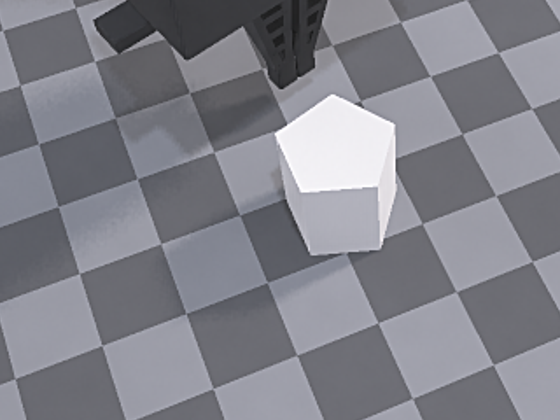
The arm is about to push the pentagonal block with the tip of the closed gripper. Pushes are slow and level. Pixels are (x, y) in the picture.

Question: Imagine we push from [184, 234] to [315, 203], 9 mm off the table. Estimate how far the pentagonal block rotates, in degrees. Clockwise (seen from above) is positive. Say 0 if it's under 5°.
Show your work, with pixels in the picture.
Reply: In the picture, it goes mostly right.
The center of mass is at [339, 179]. Projected to the push's height, it's at [341, 198].
The push's line passes through the center of mass.
Pushing right, through the center of mass, slides it with almost no turn.
Answer: 0
